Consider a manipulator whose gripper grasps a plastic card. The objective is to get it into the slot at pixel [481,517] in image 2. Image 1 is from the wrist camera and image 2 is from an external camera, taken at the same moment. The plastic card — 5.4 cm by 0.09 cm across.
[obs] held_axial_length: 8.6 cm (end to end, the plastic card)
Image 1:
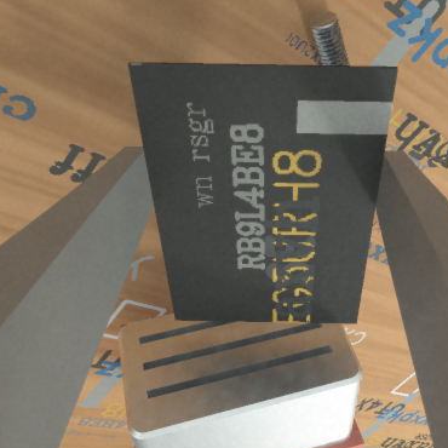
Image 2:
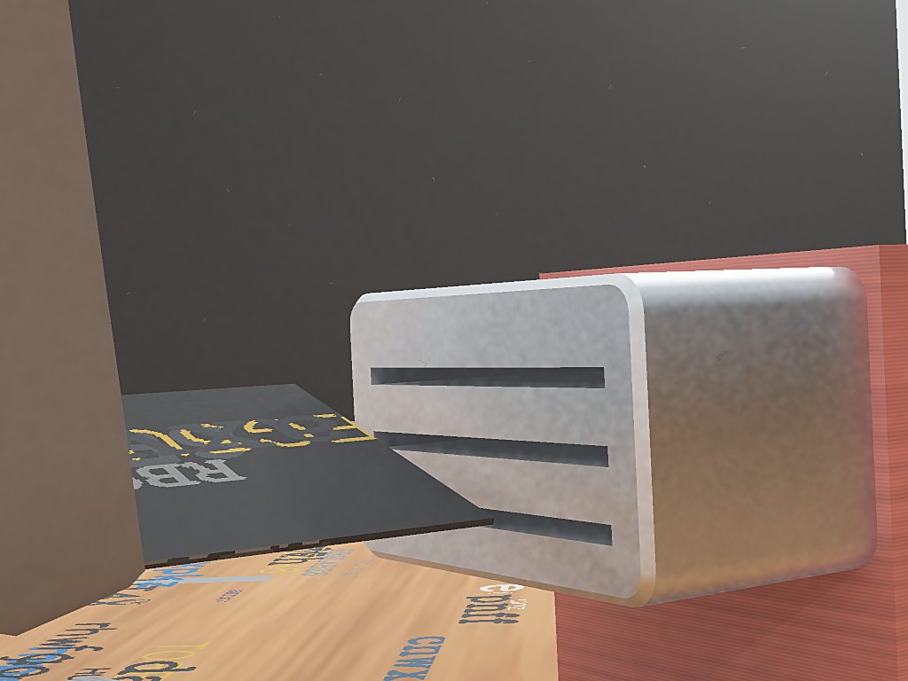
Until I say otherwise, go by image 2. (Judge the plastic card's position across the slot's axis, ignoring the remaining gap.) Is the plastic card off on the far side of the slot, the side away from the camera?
Yes
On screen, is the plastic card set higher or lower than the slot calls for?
higher
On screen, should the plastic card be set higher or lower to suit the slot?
lower
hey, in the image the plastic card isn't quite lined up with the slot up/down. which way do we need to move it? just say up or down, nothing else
down
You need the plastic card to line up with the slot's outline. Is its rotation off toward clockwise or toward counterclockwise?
It's off toward clockwise.
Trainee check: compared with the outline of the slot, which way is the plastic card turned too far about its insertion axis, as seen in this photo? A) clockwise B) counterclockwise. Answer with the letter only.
A
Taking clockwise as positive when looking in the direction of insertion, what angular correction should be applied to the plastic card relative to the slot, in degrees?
-17°
